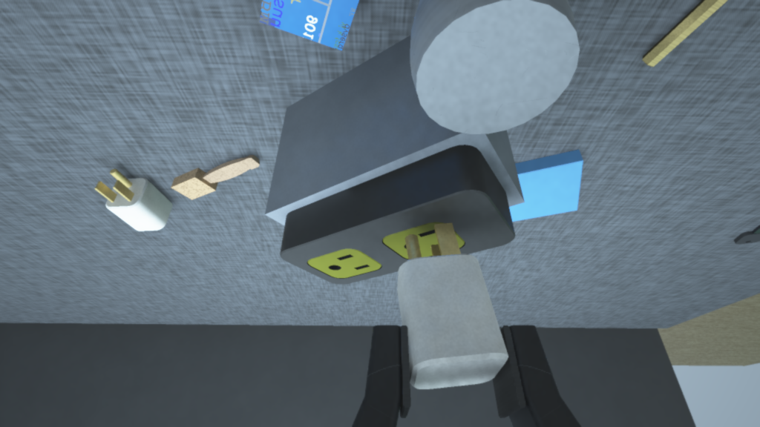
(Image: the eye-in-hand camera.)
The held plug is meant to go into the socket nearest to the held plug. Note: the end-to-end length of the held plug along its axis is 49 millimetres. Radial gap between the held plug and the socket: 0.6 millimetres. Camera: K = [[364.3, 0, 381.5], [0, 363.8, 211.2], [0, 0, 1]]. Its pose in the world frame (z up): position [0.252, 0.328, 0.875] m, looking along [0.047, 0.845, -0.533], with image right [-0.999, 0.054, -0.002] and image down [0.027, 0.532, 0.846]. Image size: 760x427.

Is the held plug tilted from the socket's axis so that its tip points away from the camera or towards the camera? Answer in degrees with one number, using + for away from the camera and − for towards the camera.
7.6
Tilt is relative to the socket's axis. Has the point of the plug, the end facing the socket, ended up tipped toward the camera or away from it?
Away from it
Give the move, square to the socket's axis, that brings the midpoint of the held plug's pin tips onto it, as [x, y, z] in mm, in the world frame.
[0.3, 14.2, 0.0]
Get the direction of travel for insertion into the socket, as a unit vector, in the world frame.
[0.00, 0.00, -1.00]
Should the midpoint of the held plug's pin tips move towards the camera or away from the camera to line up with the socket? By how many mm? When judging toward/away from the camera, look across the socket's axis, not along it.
away, 14.1 mm
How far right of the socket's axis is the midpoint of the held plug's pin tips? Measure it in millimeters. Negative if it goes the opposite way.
1.4
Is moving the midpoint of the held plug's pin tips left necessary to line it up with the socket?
yes
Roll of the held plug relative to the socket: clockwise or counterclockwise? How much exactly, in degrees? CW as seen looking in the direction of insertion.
clockwise, 33.3 deg
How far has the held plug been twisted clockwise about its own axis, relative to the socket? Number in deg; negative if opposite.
33.3
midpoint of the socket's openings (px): (423, 242)
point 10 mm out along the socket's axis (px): (425, 265)
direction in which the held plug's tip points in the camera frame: [-0.10, -0.76, 0.65]
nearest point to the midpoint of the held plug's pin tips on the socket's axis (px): (424, 252)
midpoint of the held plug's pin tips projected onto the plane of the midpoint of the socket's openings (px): (426, 225)
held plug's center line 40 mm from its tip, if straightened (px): (435, 349)
